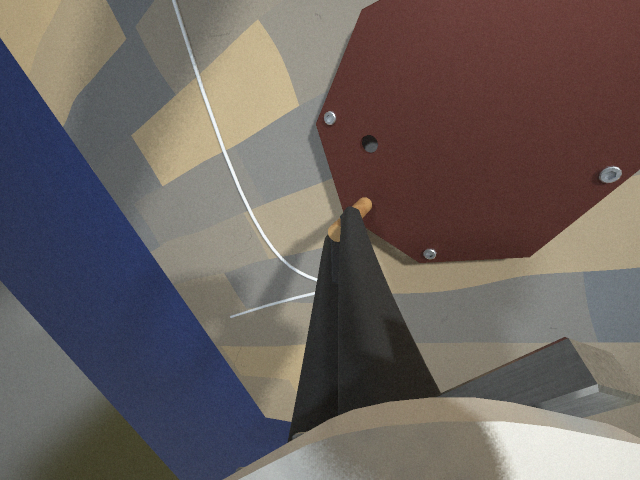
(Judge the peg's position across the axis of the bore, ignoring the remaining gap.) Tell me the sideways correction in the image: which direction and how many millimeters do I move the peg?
Left, 2.8 mm
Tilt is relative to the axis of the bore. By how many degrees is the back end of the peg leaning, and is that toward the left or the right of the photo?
2°, toward the left.
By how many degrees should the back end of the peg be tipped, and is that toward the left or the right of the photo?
2°, toward the right.
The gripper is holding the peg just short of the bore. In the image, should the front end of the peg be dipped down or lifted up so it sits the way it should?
up
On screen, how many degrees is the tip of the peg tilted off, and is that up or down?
3°, down
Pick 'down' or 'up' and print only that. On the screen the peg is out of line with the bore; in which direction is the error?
down
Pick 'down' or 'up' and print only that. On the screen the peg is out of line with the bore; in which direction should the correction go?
up
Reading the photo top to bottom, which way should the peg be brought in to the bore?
Toward the top
